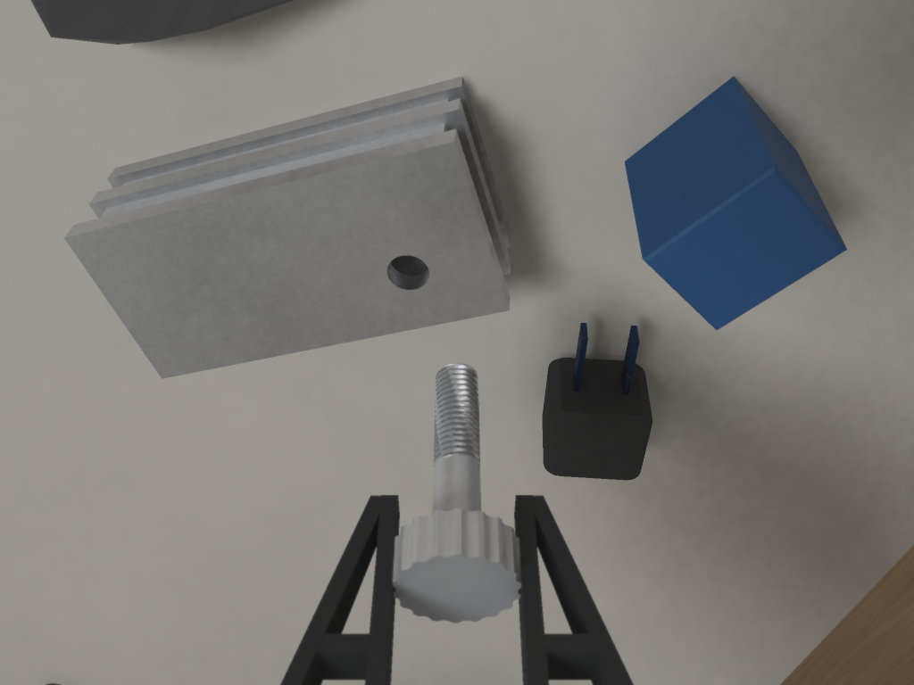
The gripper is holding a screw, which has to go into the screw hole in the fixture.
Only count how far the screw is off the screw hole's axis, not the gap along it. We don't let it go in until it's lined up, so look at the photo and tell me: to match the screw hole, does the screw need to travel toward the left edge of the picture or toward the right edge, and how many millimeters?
Toward the left edge, 12.3 mm

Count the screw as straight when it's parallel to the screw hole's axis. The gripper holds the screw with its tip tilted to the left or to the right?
The tip is tilted to the left.

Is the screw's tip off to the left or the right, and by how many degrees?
The left, 4°

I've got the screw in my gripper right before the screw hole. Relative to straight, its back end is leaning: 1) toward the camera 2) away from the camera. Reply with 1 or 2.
2

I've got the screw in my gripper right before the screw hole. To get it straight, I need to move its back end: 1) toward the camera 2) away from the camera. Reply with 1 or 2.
1

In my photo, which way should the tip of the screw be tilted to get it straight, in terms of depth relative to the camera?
Away from the camera

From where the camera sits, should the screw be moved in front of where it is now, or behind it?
behind

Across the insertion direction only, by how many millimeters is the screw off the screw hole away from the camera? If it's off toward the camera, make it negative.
-2.8 mm
